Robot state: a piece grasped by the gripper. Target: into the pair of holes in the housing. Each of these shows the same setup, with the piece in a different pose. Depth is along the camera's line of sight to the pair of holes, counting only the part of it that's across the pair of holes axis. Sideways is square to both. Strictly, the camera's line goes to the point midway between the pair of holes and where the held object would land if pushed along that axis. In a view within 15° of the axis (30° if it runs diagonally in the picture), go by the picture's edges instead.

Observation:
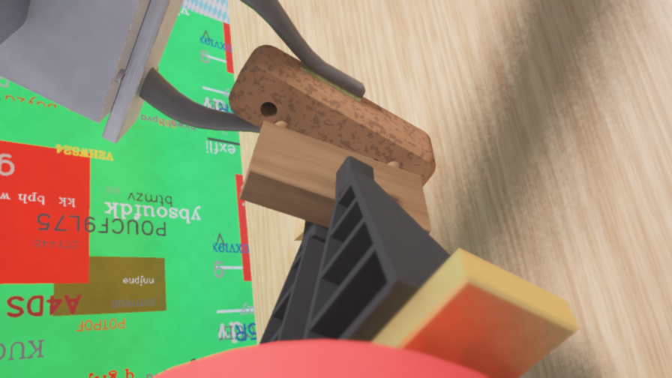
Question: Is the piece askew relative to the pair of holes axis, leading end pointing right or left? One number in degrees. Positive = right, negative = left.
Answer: -2

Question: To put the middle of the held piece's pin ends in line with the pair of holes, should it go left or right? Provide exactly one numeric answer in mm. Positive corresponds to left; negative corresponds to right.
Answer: 6

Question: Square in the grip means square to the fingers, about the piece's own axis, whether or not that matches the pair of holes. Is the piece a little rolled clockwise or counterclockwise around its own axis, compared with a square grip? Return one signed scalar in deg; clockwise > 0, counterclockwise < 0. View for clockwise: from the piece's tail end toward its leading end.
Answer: -8

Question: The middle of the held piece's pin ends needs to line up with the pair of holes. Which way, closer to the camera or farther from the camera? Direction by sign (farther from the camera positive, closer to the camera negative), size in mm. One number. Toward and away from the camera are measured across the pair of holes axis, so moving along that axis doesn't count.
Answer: -2
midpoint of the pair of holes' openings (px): (322, 138)
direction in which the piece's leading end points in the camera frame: [0.02, -0.56, 0.83]
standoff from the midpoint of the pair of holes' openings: 1 mm

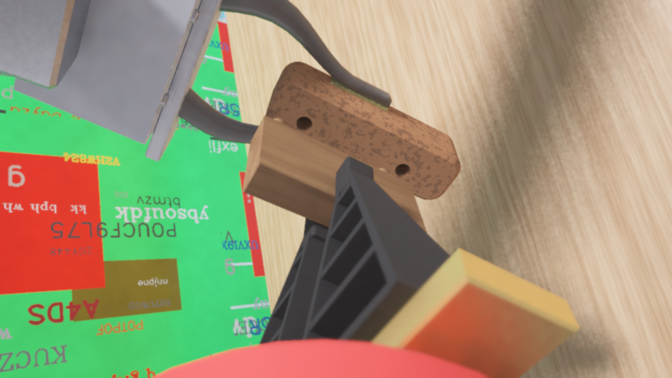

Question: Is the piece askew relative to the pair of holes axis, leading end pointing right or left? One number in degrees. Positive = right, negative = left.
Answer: -5

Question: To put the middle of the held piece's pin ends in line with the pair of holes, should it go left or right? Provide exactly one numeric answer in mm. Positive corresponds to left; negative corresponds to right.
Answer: -9

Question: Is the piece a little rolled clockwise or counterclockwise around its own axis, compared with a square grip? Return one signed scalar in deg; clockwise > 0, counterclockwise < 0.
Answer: 0

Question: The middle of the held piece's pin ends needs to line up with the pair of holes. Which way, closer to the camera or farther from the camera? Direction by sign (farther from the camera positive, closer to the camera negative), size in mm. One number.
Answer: 5
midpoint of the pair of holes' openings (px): (354, 147)
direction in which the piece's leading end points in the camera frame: [-0.07, -0.54, 0.84]
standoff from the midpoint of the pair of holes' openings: 11 mm

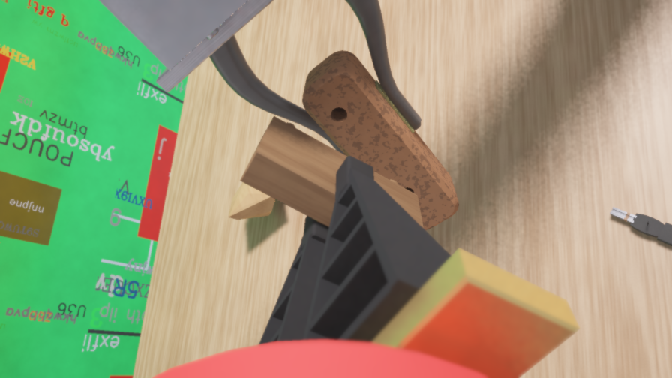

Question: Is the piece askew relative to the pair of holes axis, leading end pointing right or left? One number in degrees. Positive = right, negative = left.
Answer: 1

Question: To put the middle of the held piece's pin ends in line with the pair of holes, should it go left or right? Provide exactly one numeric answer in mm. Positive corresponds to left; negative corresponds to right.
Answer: -13

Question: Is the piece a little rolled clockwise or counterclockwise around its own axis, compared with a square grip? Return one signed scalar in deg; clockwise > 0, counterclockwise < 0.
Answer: 0

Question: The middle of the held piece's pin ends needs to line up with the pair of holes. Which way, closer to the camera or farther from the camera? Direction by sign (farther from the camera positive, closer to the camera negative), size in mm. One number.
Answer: 4
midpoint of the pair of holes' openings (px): (374, 156)
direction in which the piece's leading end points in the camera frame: [0.05, -0.45, 0.89]
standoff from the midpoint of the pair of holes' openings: 7 mm

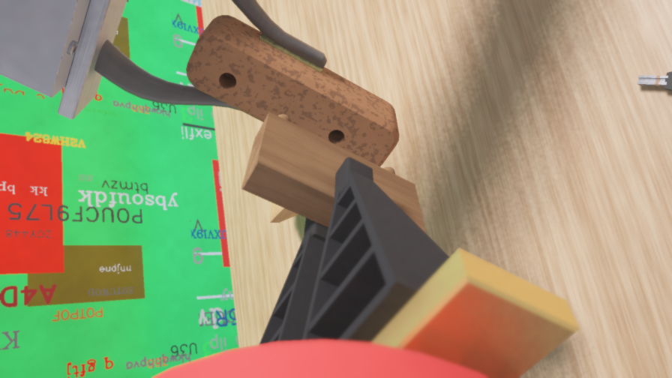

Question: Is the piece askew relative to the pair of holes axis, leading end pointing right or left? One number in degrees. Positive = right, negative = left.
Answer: -1

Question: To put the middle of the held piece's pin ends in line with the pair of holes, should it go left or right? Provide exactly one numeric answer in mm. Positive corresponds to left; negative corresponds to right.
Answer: 21

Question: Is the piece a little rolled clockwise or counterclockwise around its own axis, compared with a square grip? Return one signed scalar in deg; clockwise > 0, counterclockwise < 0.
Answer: 0

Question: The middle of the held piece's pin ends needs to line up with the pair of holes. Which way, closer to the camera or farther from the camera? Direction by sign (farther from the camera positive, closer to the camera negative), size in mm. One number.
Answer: -9
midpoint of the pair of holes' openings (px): (283, 109)
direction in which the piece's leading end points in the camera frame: [0.00, -0.56, 0.83]
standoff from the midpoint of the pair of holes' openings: 5 mm

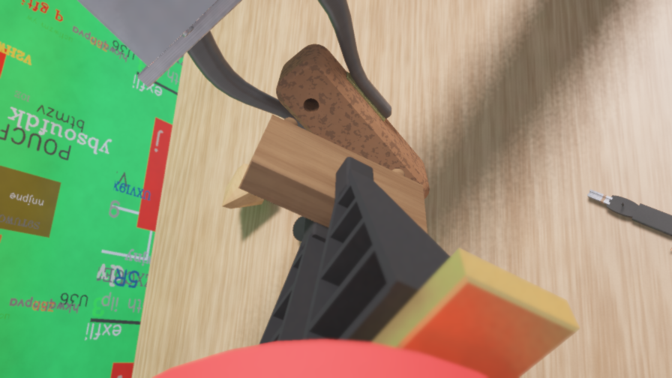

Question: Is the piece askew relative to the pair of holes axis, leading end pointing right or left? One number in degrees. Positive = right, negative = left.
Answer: 4

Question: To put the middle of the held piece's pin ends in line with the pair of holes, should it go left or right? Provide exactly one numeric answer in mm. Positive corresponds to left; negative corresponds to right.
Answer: -1

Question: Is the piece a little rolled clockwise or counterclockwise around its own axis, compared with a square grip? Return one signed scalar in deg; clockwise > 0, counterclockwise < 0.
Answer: -4

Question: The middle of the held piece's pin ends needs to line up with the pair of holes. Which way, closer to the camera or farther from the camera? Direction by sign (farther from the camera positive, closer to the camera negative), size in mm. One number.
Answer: 8
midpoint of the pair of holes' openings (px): (346, 144)
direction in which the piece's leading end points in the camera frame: [0.09, -0.53, 0.84]
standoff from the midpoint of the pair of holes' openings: 19 mm

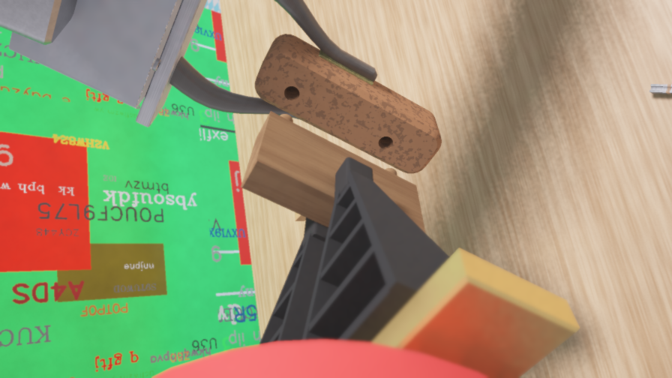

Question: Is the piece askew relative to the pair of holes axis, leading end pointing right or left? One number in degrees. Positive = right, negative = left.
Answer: 0

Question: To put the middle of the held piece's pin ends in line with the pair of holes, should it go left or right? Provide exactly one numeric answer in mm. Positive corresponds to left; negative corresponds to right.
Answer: 0

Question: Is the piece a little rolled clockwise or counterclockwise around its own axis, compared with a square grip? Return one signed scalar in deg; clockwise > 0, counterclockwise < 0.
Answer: 0

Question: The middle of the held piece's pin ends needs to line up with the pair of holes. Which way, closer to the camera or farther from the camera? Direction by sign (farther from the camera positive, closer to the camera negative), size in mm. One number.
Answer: 0
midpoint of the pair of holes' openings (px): (340, 118)
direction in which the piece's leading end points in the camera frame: [0.02, -0.56, 0.83]
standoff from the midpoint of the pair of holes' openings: 24 mm

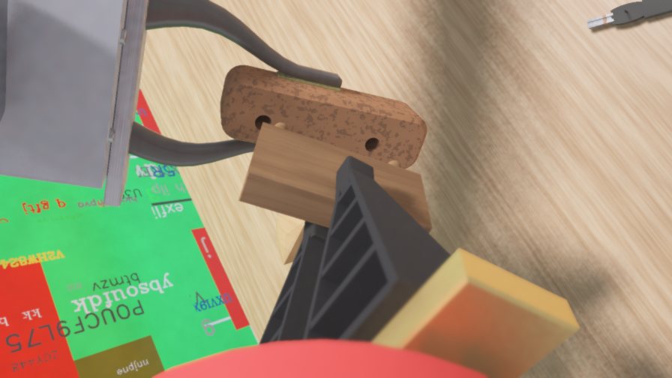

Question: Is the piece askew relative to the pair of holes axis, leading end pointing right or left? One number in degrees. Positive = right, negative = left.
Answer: 14

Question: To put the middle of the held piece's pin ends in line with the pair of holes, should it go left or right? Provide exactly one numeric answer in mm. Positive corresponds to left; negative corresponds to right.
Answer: 4

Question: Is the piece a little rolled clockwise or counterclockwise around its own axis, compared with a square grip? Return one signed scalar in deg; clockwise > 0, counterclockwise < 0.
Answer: -10

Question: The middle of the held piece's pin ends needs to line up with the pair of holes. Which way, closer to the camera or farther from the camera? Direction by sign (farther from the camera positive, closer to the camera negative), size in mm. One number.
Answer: -4
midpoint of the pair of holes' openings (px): (319, 134)
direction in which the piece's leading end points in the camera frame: [0.02, -0.56, 0.83]
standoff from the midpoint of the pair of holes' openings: 10 mm

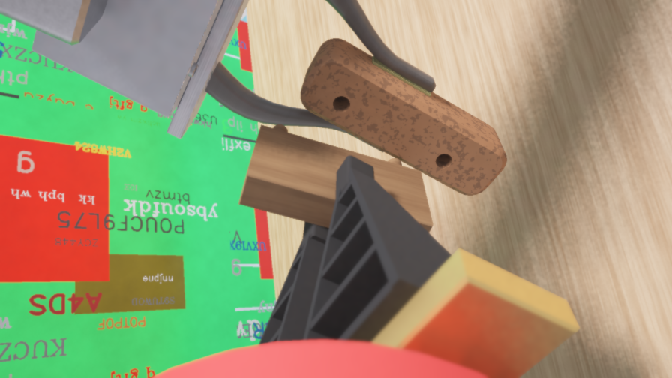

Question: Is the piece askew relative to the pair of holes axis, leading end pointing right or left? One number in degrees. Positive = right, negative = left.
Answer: -3

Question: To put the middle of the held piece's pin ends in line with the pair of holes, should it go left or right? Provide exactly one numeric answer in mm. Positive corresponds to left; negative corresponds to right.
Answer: -20

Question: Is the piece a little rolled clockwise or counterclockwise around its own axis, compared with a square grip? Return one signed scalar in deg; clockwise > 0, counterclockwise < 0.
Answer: -12

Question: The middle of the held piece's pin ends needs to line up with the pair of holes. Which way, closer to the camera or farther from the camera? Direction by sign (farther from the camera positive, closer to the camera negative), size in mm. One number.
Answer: -5
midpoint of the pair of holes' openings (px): (394, 133)
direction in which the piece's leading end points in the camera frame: [0.01, -0.56, 0.83]
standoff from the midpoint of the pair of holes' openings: 2 mm
